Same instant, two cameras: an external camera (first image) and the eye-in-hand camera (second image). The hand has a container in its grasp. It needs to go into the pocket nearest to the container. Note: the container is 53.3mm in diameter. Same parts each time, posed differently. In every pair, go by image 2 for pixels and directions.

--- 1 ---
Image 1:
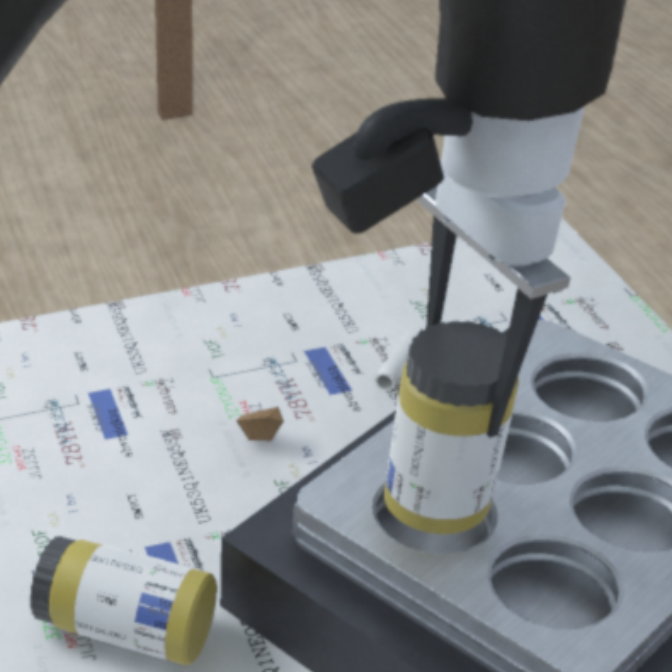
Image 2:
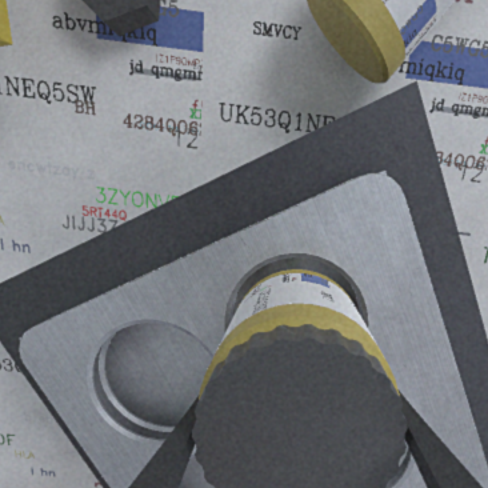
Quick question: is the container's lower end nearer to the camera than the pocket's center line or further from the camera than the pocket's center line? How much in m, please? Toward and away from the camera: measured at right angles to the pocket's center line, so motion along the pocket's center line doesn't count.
0.000 m

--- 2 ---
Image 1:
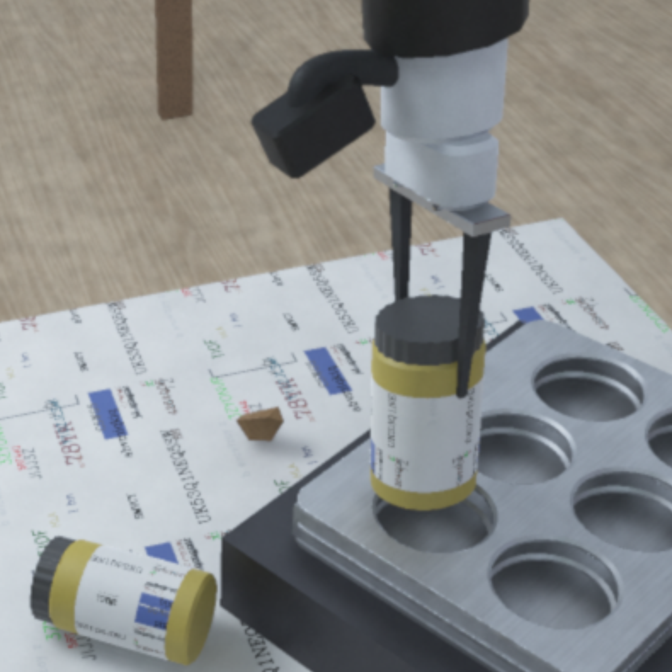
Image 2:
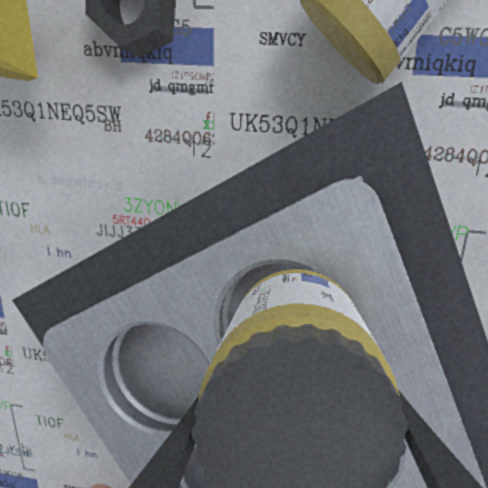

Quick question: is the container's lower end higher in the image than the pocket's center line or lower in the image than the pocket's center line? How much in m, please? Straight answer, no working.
0.003 m higher

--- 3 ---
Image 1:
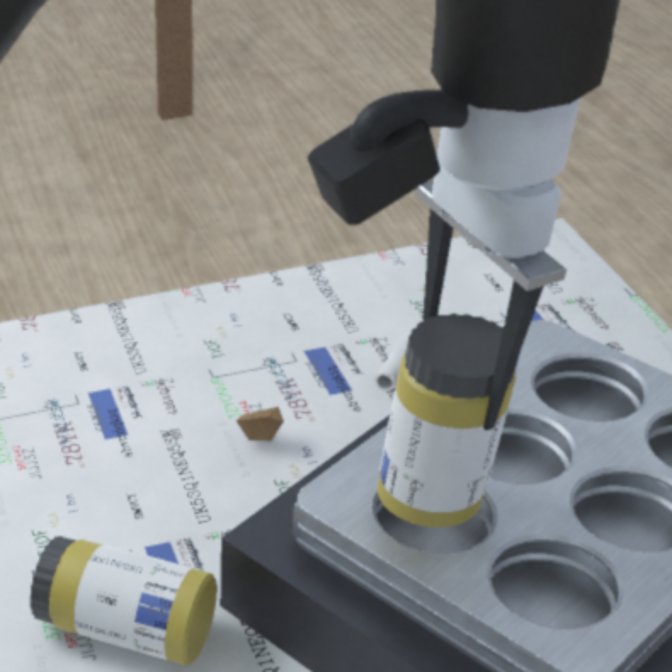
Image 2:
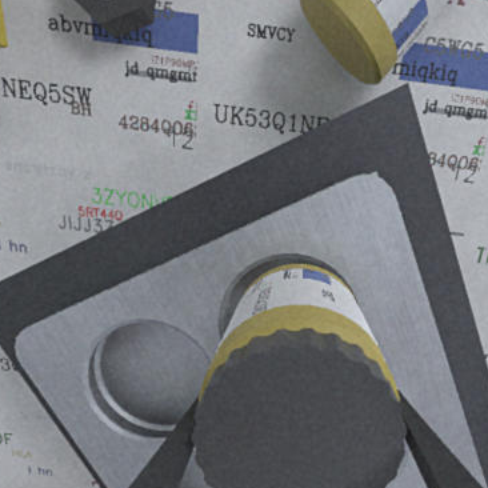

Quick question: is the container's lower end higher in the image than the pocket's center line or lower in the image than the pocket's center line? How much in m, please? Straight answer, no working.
0.003 m higher

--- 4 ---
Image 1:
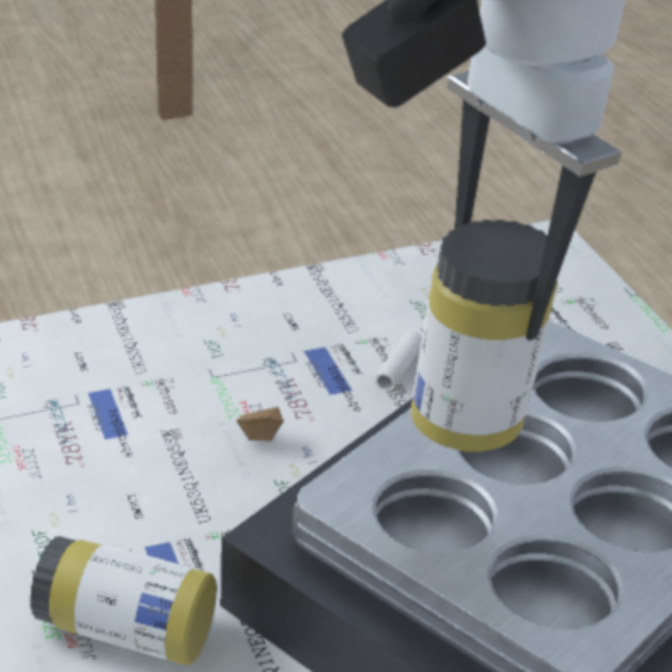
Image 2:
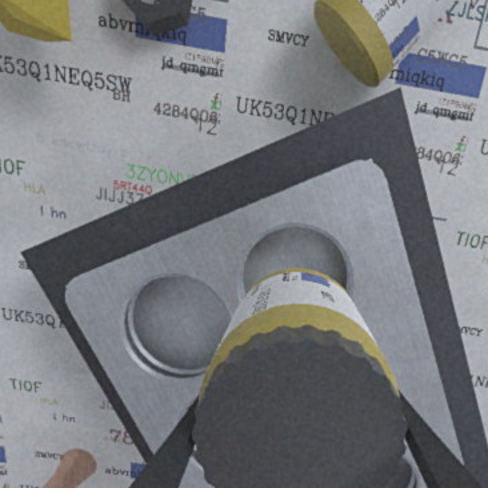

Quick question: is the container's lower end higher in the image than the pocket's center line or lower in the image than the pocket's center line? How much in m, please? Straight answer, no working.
0.009 m lower

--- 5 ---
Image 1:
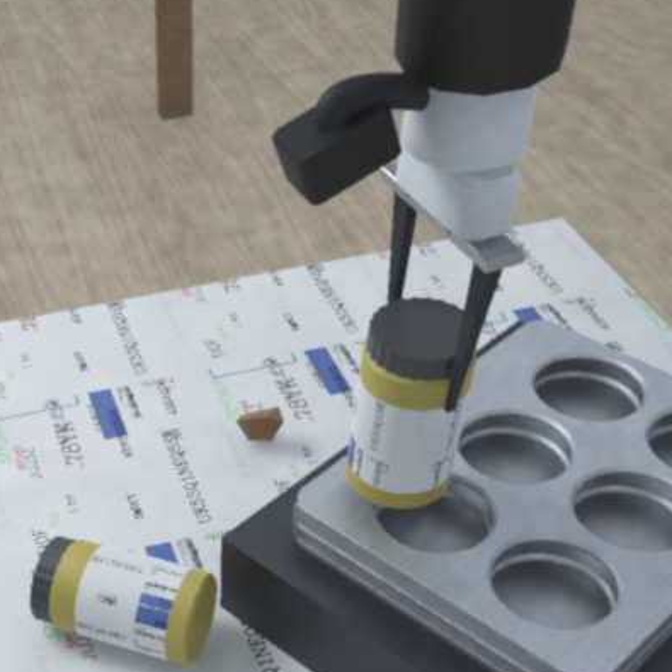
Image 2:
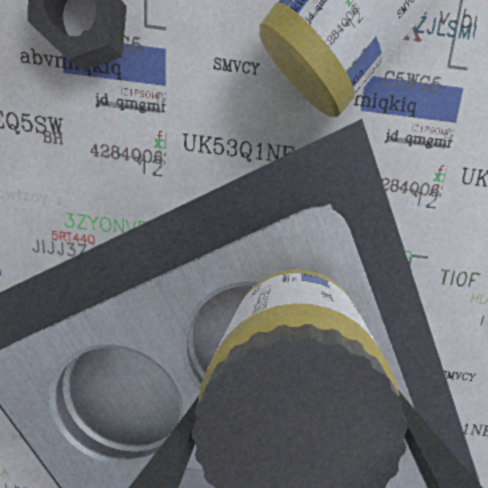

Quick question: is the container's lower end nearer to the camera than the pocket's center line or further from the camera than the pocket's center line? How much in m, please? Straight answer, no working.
0.015 m nearer
